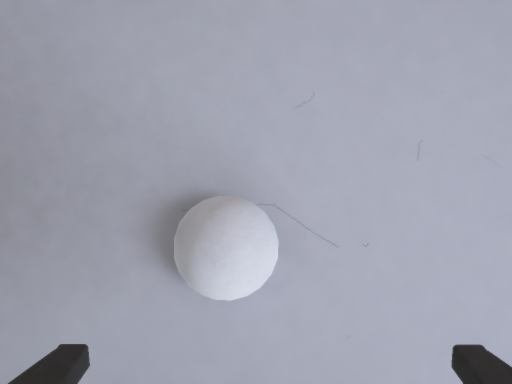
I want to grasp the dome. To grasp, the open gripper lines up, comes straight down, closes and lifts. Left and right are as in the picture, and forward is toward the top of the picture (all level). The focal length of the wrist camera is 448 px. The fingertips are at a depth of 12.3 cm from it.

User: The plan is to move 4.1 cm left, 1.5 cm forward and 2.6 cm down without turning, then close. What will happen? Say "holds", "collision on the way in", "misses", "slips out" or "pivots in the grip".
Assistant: misses

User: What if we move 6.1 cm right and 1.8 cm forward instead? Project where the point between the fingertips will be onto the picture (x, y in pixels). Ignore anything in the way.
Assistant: [501, 295]

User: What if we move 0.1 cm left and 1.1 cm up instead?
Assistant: [266, 378]

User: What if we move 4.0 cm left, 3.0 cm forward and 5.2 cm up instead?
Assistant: [2, 360]

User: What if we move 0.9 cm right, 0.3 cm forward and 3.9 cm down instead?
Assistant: [292, 288]
